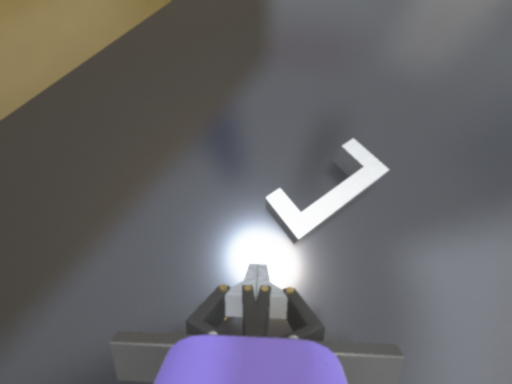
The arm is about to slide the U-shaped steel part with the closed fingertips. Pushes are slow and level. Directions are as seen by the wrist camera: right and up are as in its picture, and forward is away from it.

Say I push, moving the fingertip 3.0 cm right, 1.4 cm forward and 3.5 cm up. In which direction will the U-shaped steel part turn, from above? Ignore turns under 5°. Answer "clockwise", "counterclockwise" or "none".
none

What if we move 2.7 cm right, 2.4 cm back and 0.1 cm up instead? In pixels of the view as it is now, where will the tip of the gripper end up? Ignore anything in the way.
(300, 284)

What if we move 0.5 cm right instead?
(264, 272)

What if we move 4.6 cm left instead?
(196, 272)
